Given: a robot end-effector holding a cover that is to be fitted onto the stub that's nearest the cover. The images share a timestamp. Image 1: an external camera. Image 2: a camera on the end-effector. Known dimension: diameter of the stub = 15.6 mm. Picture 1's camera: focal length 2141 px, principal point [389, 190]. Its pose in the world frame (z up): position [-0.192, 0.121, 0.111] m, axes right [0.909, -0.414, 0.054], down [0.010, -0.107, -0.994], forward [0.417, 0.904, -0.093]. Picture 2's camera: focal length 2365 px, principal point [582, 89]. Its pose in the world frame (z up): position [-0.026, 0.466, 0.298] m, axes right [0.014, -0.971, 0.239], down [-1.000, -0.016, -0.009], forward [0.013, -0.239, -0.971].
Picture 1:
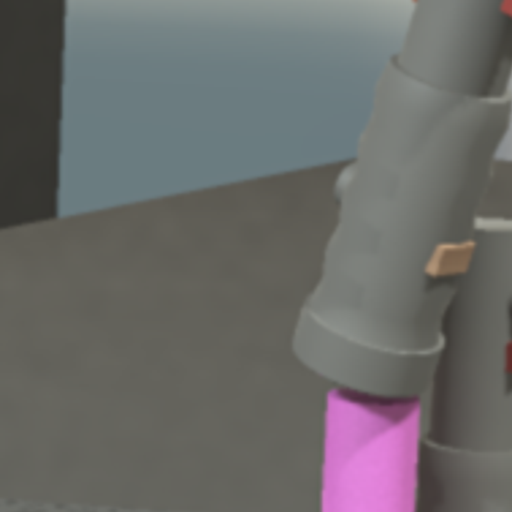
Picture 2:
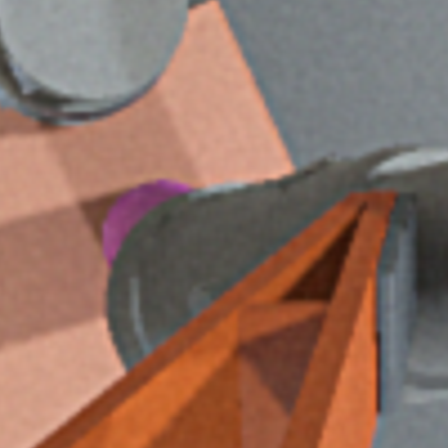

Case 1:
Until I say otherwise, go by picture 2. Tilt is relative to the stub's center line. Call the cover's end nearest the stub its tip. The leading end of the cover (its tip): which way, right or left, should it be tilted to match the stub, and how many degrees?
Right, 16.5°
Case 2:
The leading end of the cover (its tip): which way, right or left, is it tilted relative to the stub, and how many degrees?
Left, 16.5°
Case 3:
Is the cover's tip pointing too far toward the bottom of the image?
Yes
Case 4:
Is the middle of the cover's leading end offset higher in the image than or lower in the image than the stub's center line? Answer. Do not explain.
Lower
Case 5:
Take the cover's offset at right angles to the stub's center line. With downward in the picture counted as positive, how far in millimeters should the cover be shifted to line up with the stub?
-3.2 mm
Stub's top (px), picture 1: [374, 395]
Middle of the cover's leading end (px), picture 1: [361, 364]
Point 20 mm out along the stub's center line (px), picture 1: [380, 278]
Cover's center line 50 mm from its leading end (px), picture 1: [448, 86]
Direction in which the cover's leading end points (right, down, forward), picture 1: [-0.29, 0.91, 0.29]
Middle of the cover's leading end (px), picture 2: [215, 303]
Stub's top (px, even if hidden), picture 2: [201, 269]
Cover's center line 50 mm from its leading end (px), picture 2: [430, 270]
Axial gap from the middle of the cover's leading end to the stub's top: 5.7 mm
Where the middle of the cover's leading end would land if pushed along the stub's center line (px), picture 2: [211, 299]
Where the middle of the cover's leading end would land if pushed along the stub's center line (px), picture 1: [359, 397]
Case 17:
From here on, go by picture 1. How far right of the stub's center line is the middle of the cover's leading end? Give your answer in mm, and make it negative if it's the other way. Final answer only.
-2.5
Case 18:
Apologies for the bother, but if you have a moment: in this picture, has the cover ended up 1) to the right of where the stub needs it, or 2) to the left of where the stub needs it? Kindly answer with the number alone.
2
